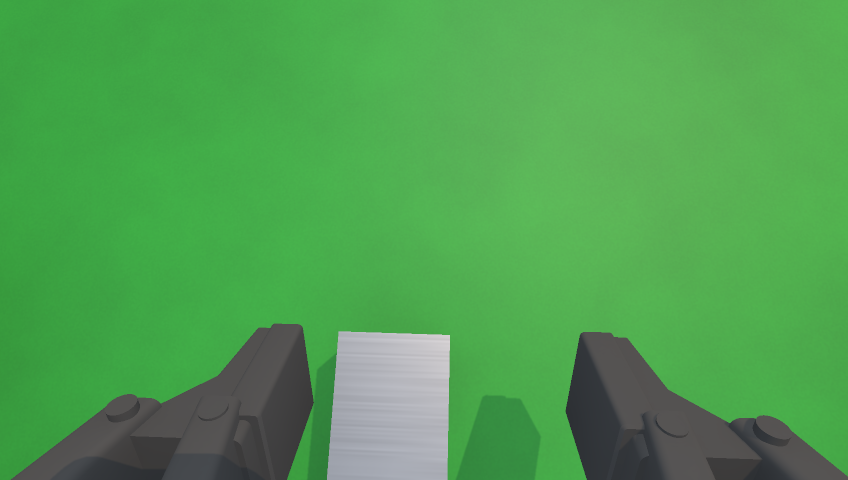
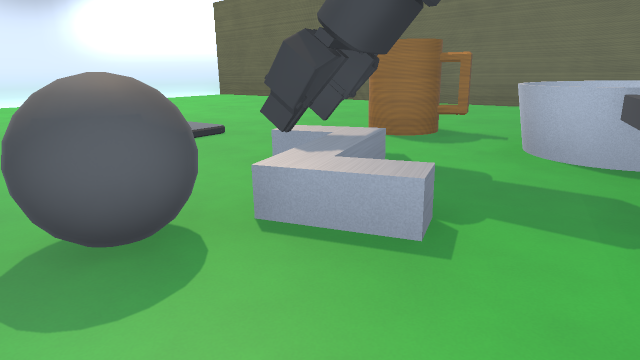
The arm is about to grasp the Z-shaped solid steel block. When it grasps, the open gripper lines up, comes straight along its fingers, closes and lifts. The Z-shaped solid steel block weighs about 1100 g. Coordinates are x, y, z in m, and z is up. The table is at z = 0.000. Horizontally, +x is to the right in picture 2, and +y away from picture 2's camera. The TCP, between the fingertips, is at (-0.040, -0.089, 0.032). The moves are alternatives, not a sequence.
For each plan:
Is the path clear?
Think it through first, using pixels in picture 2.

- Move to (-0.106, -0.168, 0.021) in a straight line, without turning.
Path of the gripper's tip: (297, 115) to (167, 152)
Height above the table: 0.032 m to 0.021 m
After 0.028 m, a finger hits the Z-shaped solid steel block at (296, 124).
Answer: No

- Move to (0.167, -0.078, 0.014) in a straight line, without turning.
Path of the gripper's tip: (297, 115) to (573, 131)
Height above the table: 0.032 m to 0.014 m
After 0.010 m, a finger hits the Z-shaped solid steel block at (306, 131).
Answer: No

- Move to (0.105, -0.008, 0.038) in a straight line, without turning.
Path of the gripper's tip: (297, 115) to (461, 95)
Height above the table: 0.032 m to 0.038 m
After 0.114 m, a finger hits the mug at (471, 57).
Answer: No
